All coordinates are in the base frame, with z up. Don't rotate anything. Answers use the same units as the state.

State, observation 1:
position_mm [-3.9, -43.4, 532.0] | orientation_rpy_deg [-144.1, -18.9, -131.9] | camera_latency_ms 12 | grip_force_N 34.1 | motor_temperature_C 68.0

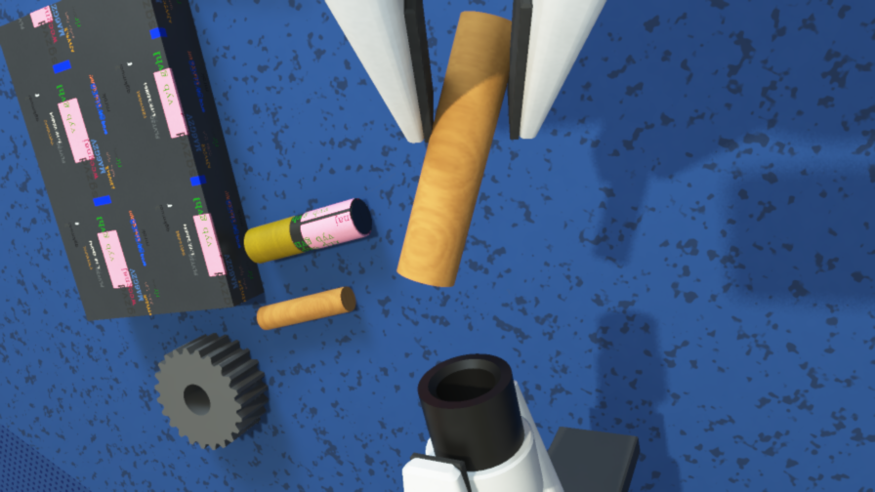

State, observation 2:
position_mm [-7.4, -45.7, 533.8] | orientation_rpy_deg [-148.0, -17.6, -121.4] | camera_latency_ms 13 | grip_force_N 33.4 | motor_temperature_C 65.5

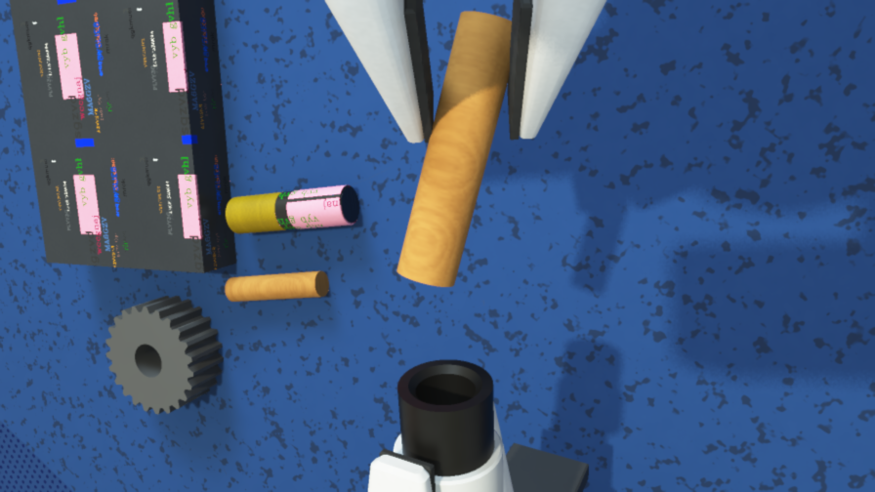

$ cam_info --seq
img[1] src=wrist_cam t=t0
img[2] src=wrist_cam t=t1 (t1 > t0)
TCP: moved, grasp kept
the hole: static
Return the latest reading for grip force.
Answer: 33.4 N
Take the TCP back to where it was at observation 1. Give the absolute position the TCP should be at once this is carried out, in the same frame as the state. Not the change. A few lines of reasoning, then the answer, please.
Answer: Now at [-7.4, -45.7, 533.8]
Move by [3.5, 2.3, -1.8]
x: -7.4 + 3.5 = -3.9
y: -45.7 + 2.3 = -43.4
z: 533.8 - 1.8 = 532.0
Answer: [-3.9, -43.4, 532.0]
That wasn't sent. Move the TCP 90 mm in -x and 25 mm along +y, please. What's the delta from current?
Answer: [-90.0, 25.0, 0.0]
